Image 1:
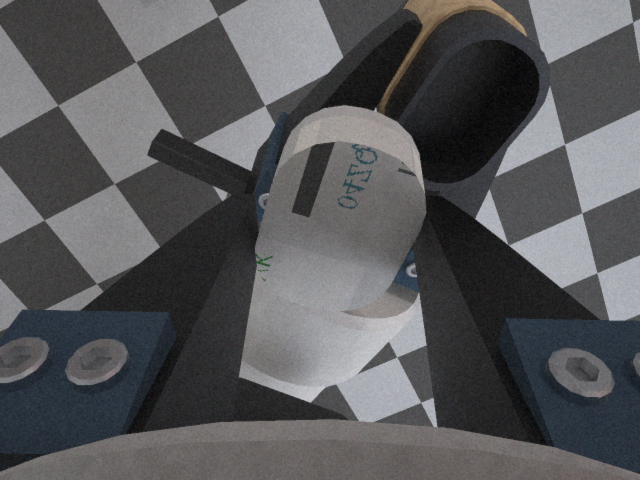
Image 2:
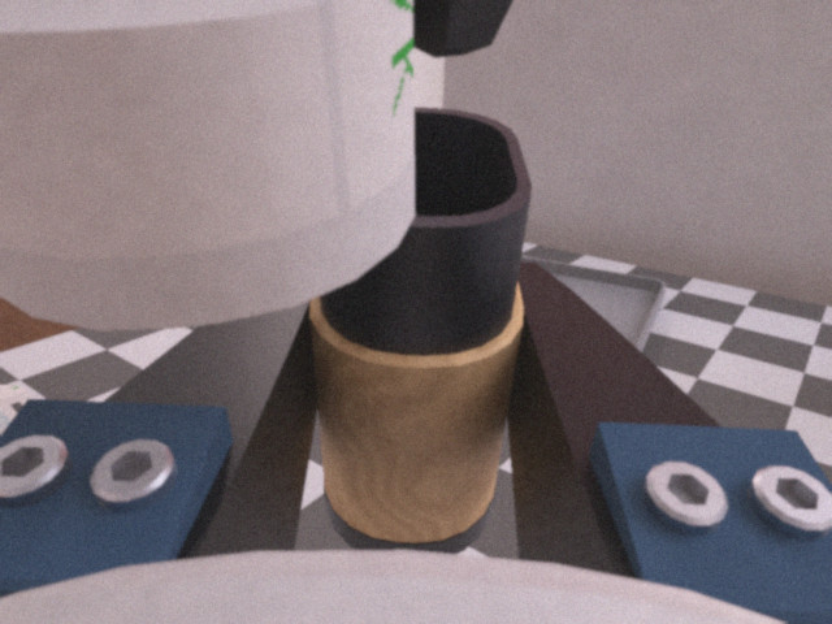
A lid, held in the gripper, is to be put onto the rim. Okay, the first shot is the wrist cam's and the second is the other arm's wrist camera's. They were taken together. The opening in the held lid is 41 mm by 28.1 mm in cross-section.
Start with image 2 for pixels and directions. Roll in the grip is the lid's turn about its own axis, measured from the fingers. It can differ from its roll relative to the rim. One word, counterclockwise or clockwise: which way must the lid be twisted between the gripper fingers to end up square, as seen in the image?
counterclockwise

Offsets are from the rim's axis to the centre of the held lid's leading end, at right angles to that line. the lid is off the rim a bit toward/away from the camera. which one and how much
toward, 24.2 mm

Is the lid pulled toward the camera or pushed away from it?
pulled

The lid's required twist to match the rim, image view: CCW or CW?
CW

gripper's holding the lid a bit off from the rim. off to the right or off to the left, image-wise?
to the left

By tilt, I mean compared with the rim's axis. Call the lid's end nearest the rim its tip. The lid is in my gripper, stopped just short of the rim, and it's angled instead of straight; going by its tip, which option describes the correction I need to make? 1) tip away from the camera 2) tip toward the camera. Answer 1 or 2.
2

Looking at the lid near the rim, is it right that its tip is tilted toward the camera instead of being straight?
No

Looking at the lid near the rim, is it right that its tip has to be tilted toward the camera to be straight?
Yes

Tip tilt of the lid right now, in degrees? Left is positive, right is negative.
-2.7°

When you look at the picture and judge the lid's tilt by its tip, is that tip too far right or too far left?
The tip is too far right.
